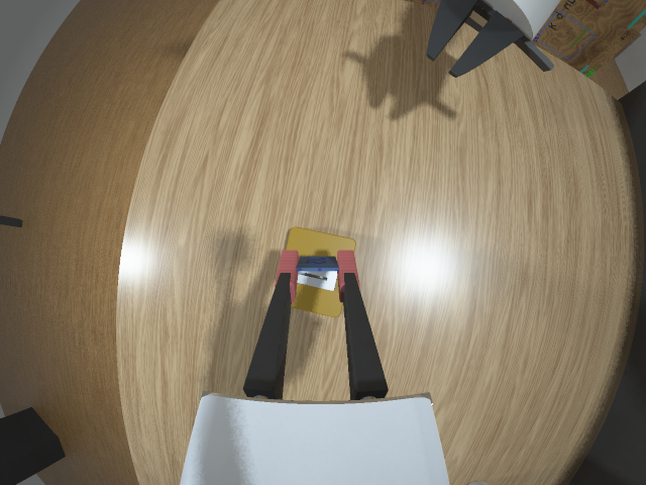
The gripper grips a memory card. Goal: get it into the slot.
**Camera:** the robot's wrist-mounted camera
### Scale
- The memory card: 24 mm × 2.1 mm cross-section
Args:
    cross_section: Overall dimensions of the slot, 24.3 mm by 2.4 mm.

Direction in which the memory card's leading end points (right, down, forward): [-0.01, -0.12, 0.99]
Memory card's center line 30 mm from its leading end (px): (317, 268)
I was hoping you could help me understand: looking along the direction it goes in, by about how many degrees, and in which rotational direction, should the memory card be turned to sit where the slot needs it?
12° clockwise
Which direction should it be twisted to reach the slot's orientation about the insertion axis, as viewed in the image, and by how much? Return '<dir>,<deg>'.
clockwise,12
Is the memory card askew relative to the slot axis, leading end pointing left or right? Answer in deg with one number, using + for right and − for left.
-5
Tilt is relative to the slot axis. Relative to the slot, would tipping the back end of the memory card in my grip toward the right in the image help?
No
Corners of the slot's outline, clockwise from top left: (298, 271), (327, 277), (327, 280), (297, 273)
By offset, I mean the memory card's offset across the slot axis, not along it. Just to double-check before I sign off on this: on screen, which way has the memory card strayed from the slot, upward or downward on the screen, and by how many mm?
Upward, 14.2 mm
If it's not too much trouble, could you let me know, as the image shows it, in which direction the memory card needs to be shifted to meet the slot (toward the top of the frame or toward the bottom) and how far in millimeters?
Toward the bottom of the frame, 14.2 mm
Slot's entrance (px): (312, 275)
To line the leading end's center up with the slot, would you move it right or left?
Left
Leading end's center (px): (317, 257)
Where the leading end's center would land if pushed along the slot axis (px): (321, 258)
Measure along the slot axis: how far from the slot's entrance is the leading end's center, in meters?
Can't tell exactly when looking along the axis: about 0.0250 to 0.0470 m. A look from the side would help.
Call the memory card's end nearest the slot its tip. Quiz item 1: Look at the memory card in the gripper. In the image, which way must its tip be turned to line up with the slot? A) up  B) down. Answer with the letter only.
B
